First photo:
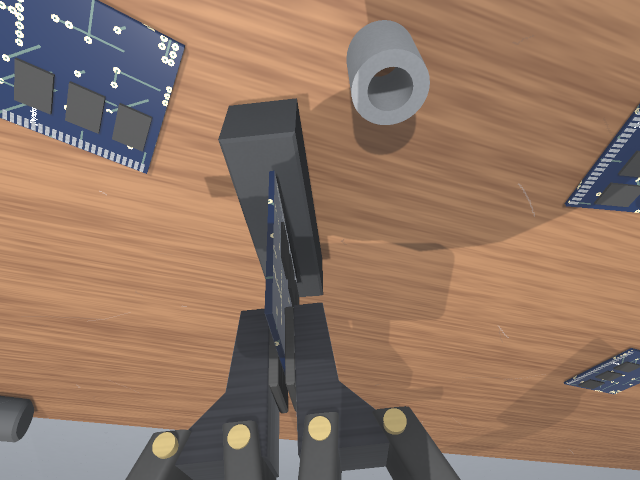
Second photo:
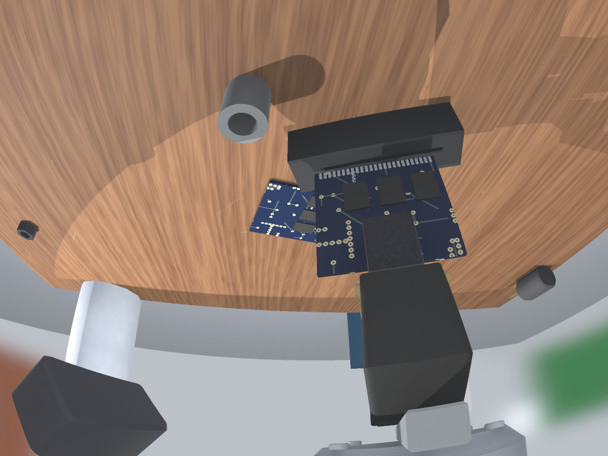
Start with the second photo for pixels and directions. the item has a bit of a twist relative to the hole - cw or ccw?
cw
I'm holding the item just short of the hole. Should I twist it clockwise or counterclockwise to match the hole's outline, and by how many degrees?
Counterclockwise, 2 degrees.
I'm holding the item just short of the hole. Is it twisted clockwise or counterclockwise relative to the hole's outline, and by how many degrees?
Clockwise, 2 degrees.
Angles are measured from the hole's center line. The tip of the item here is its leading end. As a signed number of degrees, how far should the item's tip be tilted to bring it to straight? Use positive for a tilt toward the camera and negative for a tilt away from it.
+3°
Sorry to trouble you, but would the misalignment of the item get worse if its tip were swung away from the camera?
Yes
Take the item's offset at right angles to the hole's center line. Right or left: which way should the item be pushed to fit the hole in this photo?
It should be pushed to the right.
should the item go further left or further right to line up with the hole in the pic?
further right
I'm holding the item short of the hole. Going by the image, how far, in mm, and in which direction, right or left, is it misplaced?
4.8 mm, left
